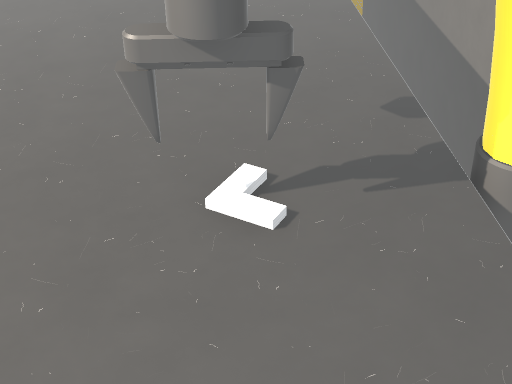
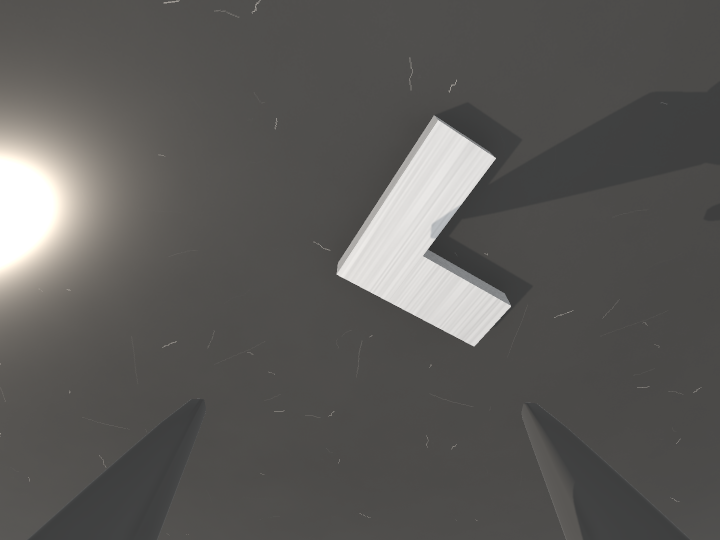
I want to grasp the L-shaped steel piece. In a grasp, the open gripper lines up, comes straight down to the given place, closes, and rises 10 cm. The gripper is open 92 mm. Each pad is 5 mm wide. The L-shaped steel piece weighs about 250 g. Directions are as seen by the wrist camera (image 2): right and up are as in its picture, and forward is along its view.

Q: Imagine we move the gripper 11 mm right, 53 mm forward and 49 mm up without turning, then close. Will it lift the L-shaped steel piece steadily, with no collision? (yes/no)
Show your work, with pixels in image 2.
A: Open fingertips: (278, 245) and (501, 247)
Their height above the table: 6 mm
Way in: clear.
The fingers overlap it by 5 mm from their tips.
Width at the pads: 32 mm
Once gripped, the pads press on it about 25° from head-on.
Weight: about 250 g
Center of mass: (425, 249), 15 mm horizontally from the middle of where it's gripped
The pads can hold that.
Answer: yes

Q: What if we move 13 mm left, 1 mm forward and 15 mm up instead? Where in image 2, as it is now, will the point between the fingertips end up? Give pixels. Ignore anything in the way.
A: (317, 354)

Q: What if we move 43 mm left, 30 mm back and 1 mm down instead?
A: (167, 454)
